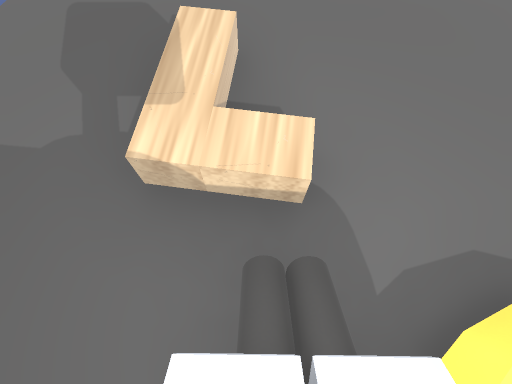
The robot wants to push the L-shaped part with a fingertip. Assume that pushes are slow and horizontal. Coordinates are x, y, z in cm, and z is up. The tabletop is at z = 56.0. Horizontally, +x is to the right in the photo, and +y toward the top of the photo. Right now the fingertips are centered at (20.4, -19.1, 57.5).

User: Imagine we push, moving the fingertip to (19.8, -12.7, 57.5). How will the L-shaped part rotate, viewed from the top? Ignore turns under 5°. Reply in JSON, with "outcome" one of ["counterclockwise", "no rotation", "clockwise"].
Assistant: {"outcome": "counterclockwise"}

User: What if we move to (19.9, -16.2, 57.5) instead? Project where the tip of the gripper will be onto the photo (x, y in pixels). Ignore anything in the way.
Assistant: (265, 190)

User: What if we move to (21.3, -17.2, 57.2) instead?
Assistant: (306, 222)

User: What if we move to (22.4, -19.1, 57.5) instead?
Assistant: (348, 276)

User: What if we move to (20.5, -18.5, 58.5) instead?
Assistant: (288, 248)
